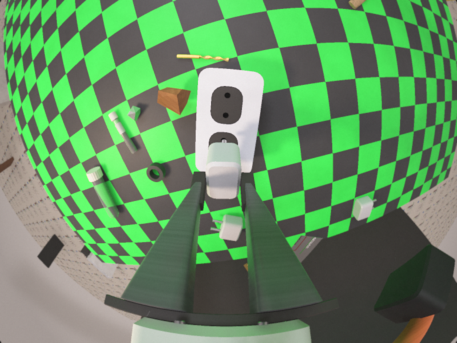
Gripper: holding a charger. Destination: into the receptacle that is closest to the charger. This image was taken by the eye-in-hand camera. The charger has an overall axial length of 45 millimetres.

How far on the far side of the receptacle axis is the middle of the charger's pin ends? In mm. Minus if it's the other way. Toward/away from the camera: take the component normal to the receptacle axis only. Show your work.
Leading end at (224, 150), receptacle at (222, 149)
Gap along the axis ≈ 10.7 mm
Pushed straight in, it lands at (224, 146)
Its miss has a component of 3.5 px towards the camera
Scale that way ≈ 0.94 px/mm
Offset = 3.5 / 0.94 = 3.7 mm
=> -3.7
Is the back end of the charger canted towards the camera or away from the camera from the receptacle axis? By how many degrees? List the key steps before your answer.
If it were straight, the charger would be seen about 21° from end-on
It's seen about 34° from end-on
Its back end leans 34 - 21 = 13° away from the camera, so its leading end points towards the camera
=> 13° away
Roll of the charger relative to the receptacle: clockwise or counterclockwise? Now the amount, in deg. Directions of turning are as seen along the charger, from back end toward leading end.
3° counterclockwise
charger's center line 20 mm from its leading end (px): (223, 163)
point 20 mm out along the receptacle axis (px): (221, 157)
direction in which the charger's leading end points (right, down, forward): [-0.01, -0.65, 0.76]
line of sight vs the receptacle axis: 21°
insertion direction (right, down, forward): [0.03, -0.47, 0.88]
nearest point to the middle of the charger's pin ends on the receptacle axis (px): (222, 153)
